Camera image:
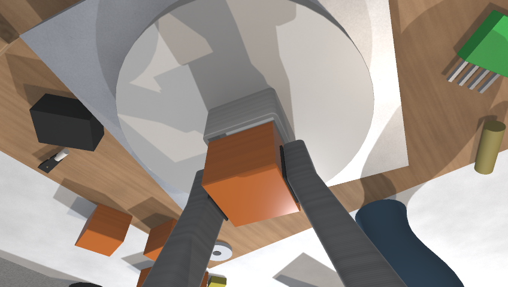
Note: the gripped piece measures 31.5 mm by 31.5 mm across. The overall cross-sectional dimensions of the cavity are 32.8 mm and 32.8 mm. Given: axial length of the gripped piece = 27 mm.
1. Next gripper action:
It's lined up and straight, so slide it straight in.
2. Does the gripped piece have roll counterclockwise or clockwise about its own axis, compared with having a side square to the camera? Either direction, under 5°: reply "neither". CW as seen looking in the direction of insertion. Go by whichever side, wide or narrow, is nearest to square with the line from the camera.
counterclockwise
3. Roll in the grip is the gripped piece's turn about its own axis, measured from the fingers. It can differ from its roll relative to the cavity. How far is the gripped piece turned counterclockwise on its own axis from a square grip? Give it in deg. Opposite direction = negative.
0
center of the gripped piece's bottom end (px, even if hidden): (253, 154)
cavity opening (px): (253, 152)
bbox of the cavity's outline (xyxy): [207, 116, 295, 182]
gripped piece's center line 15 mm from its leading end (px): (253, 177)
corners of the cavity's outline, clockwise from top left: (207, 139), (273, 116), (295, 165), (236, 182)
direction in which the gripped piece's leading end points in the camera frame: [0.00, -0.65, 0.76]
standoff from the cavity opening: 1.4 mm
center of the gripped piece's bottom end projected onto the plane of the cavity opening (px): (253, 152)
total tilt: 0°
